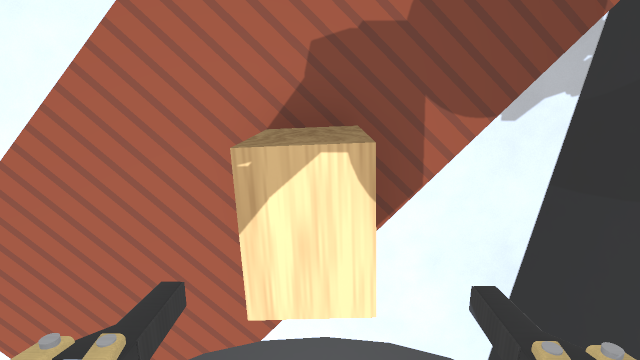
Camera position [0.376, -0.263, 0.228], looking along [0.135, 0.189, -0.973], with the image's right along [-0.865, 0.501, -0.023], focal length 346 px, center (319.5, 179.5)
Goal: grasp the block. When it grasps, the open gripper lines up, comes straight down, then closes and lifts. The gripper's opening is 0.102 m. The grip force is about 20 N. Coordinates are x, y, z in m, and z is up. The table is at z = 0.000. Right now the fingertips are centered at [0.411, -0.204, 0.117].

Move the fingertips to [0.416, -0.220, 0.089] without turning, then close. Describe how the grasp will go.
The fingers miss it, and close on air.

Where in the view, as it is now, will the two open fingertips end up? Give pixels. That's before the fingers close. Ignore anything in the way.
[180, 235] and [417, 237]

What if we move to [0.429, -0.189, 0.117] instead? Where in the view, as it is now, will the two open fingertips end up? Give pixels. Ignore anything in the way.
[169, 344] and [442, 349]

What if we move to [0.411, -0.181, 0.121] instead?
[216, 350] and [502, 355]

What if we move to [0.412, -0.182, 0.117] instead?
[217, 339] and [493, 343]

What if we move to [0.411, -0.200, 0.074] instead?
[225, 250] and [437, 253]
